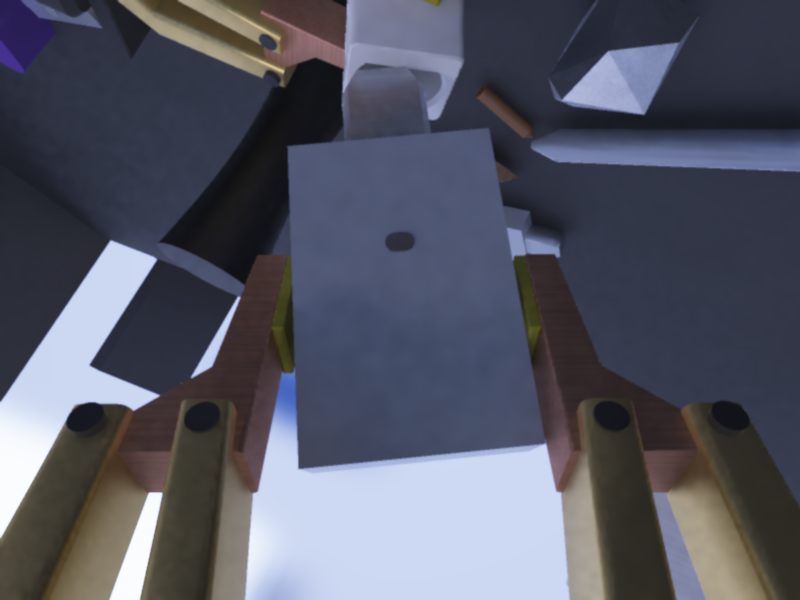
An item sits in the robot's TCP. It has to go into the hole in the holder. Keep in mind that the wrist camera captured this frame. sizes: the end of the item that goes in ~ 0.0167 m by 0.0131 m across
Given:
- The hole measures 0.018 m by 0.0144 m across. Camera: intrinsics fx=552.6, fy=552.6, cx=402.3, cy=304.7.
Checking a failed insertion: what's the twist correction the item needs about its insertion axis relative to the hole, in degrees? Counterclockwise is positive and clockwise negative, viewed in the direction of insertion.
-11°

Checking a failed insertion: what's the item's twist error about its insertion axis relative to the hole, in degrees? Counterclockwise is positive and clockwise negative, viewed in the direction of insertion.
11°

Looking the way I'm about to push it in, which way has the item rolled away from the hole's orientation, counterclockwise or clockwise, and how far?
Counterclockwise, 11°.

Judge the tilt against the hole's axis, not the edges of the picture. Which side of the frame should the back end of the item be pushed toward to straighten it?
Left

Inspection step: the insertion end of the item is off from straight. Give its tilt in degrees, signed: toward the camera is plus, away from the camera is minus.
-7°

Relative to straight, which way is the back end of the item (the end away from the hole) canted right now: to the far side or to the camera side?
Camera side

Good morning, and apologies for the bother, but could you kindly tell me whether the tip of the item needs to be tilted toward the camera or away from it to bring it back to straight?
Toward

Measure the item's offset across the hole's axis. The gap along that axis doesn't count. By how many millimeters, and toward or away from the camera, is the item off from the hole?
3.5 mm toward the camera.

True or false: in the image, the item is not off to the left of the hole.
False

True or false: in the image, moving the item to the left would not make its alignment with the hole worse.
False

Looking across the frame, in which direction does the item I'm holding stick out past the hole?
To the left.
